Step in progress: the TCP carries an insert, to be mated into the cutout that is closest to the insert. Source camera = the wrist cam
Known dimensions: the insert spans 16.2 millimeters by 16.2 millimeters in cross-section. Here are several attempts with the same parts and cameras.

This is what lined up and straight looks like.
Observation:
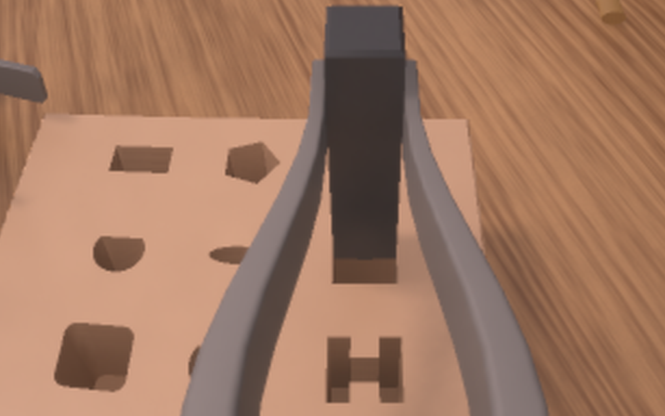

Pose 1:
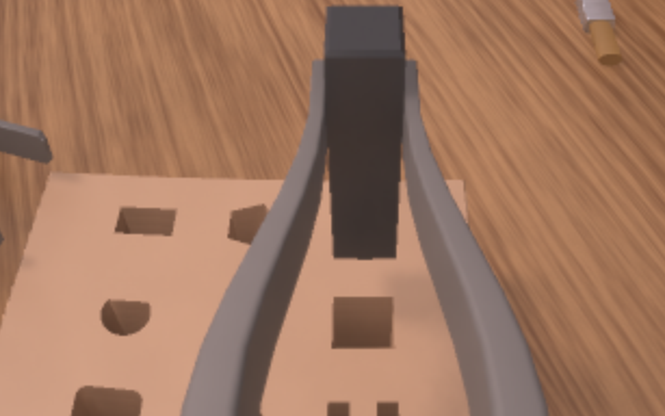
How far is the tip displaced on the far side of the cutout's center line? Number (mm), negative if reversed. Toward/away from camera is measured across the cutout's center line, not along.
10
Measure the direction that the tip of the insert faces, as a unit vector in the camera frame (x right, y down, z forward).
[0.00, 0.79, 0.61]
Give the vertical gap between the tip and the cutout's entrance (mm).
28

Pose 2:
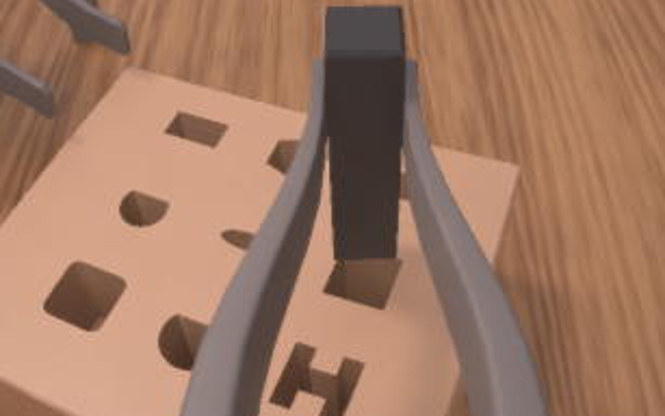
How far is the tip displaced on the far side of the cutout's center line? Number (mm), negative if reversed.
4
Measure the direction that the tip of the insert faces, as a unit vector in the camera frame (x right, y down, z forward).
[0.00, 0.79, 0.61]
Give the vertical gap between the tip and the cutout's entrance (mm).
13

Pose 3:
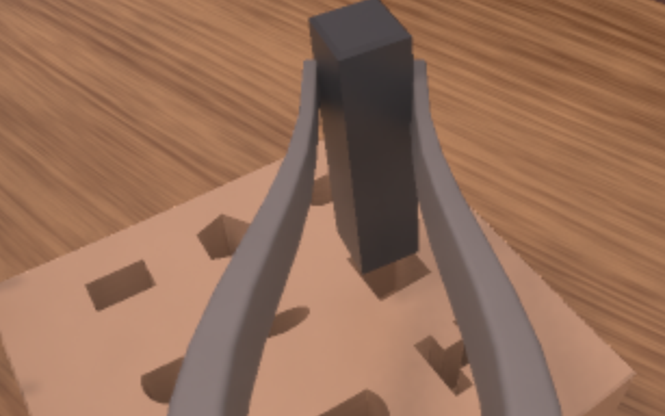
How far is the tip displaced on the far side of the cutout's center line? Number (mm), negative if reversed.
-6
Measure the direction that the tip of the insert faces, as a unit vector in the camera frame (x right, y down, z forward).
[0.07, 0.82, 0.57]
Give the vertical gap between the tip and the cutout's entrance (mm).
19

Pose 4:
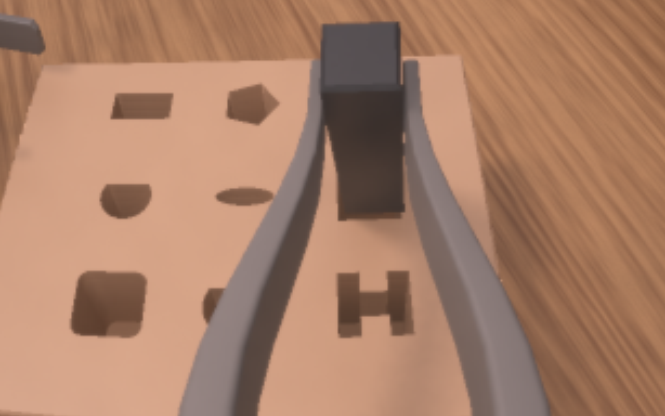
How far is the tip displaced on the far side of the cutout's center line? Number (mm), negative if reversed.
0
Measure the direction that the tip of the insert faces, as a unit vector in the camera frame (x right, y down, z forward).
[0.05, 0.57, 0.82]
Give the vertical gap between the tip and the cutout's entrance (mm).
3
